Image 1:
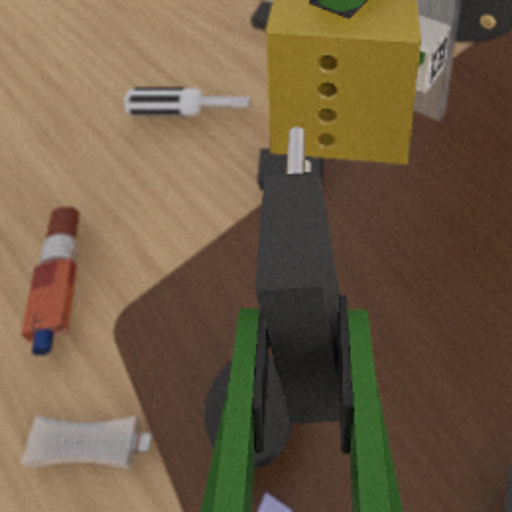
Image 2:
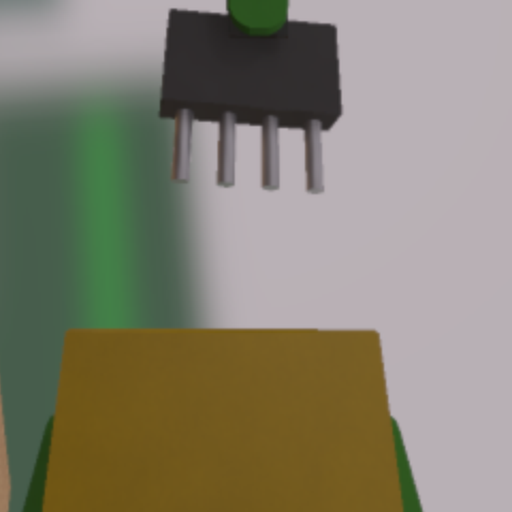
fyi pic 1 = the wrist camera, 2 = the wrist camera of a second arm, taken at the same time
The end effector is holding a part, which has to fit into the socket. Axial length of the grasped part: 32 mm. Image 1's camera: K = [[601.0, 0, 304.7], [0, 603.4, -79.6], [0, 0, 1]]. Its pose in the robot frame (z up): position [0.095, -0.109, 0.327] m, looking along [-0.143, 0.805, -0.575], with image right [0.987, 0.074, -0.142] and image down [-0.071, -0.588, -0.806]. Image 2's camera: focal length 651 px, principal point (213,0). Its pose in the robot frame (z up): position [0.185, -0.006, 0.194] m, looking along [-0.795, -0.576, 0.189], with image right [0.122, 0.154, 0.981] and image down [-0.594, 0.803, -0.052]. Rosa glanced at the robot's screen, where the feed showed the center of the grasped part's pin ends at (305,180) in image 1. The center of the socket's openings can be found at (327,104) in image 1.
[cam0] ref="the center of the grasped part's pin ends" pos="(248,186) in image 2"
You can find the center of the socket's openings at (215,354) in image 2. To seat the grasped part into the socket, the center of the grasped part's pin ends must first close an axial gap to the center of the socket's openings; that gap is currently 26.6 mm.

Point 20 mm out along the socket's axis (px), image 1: (321,174)
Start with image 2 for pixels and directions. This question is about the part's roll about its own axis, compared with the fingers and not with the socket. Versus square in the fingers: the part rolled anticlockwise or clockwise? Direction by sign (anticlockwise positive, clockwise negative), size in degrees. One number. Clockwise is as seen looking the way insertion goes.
8
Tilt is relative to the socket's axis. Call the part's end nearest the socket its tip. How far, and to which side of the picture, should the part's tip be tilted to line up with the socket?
2° to the right
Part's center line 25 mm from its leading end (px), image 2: (249,58)
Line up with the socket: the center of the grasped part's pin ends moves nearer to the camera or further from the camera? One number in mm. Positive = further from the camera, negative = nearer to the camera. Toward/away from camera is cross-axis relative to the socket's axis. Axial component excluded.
-2.7
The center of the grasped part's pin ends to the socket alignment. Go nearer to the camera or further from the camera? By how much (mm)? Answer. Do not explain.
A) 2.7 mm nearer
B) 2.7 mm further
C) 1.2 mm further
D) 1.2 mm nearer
A
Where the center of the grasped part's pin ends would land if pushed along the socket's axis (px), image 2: (253,357)
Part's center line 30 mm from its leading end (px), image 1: (304,346)
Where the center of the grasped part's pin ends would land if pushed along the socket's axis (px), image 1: (316,84)
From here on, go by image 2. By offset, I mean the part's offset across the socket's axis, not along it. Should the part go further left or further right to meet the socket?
left
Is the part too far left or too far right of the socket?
right
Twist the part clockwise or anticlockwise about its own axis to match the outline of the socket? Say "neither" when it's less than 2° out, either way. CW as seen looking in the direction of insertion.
Clockwise
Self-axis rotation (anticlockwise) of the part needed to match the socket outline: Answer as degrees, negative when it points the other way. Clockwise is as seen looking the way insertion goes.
-8
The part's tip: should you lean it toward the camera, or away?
toward
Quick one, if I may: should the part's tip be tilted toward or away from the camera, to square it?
Toward
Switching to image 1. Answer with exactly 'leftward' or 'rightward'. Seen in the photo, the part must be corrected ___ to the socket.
rightward
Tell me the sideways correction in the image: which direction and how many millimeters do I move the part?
Right, 3.0 mm
